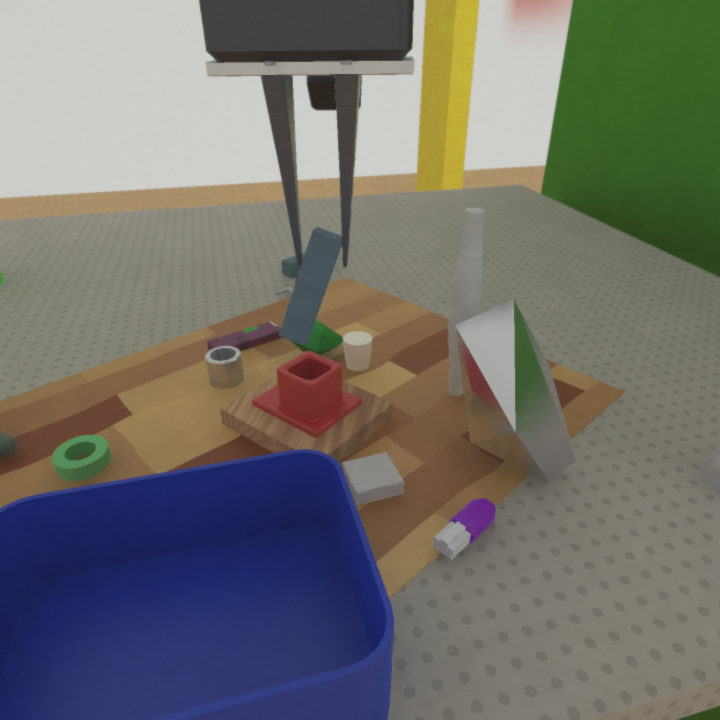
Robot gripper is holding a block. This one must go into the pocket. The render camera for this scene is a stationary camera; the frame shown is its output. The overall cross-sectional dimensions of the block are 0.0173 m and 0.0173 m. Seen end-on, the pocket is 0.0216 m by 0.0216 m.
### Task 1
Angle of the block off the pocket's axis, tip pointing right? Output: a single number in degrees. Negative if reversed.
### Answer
-21

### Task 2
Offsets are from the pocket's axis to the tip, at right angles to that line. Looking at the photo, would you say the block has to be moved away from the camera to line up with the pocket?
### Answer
Yes

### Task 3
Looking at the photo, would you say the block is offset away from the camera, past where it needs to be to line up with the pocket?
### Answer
No

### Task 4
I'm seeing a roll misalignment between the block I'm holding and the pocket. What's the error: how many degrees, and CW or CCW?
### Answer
34° CCW

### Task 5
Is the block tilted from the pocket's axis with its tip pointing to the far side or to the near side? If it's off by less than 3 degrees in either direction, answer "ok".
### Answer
near side

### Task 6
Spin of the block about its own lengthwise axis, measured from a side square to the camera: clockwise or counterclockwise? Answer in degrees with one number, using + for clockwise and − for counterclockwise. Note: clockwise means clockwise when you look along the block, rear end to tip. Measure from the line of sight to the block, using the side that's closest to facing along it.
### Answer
2

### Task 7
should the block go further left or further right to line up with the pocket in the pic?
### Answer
further right

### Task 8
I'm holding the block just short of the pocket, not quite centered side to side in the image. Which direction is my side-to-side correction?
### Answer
Rightward.

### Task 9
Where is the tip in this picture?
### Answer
[294, 336]

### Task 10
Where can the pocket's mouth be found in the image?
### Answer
[309, 366]

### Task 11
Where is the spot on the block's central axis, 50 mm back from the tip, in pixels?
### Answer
[321, 256]

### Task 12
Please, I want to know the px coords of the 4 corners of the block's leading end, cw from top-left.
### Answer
[283, 327], [308, 336], [305, 345], [279, 336]

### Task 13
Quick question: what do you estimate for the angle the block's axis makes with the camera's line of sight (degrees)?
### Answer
69 degrees

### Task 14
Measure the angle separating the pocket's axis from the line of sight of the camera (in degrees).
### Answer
59 degrees

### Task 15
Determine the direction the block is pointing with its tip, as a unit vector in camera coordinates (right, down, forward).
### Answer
[-0.34, 0.87, 0.36]

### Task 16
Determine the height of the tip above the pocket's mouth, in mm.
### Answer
22.6 mm

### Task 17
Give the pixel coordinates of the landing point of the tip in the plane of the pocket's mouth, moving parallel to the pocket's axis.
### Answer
[296, 369]
